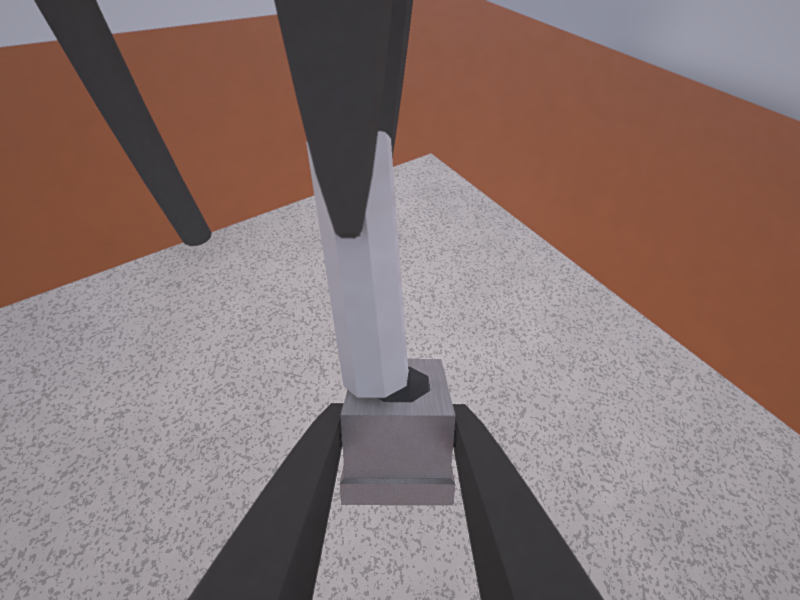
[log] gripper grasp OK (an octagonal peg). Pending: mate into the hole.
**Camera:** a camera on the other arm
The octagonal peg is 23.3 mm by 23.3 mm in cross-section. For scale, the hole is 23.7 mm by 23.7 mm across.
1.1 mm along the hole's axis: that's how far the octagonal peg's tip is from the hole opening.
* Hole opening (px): (398, 382)
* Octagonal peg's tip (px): (376, 379)
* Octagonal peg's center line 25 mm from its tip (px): (370, 318)
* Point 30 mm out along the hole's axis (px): (398, 308)
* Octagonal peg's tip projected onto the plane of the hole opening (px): (376, 382)
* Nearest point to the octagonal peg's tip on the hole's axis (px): (398, 380)
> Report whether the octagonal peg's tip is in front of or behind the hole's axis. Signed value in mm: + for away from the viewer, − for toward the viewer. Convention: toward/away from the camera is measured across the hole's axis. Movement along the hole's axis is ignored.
1
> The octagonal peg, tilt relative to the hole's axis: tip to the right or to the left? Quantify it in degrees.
5 degrees right
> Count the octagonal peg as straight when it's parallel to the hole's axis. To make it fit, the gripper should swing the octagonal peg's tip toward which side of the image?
Left
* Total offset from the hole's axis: 8 mm
